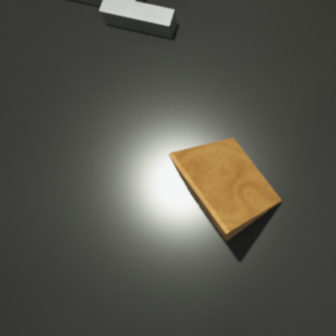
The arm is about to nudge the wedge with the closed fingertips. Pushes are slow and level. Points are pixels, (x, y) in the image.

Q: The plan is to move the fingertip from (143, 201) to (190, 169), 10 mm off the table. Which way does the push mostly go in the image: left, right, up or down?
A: right

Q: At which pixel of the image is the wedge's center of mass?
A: (221, 189)

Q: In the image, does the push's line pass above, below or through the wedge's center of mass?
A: Above it

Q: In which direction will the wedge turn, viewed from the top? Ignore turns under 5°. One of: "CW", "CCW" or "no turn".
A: CW
